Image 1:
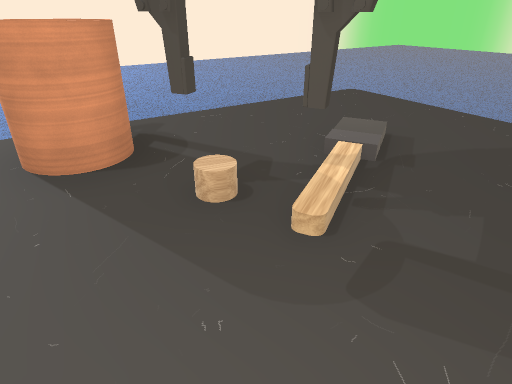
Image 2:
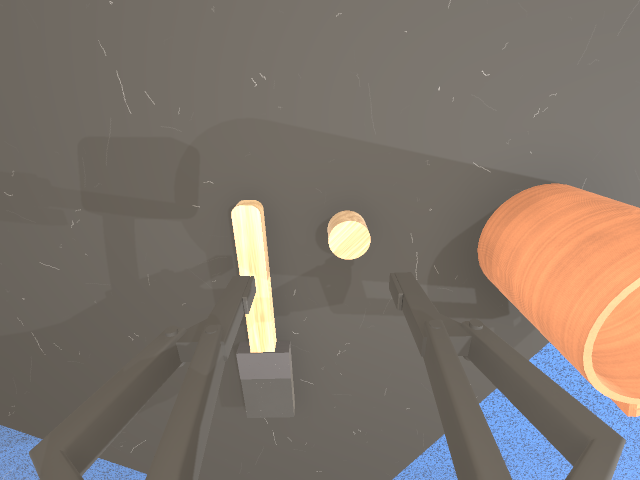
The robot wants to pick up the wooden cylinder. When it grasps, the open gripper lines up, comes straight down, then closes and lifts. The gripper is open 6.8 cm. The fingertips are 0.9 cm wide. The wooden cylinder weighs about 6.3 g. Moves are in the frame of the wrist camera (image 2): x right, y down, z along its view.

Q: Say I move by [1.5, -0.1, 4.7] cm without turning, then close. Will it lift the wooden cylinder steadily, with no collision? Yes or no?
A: No

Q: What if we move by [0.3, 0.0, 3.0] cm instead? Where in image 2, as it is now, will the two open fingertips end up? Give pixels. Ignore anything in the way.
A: [270, 276] and [382, 274]

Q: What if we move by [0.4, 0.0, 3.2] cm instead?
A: [272, 276] and [383, 273]
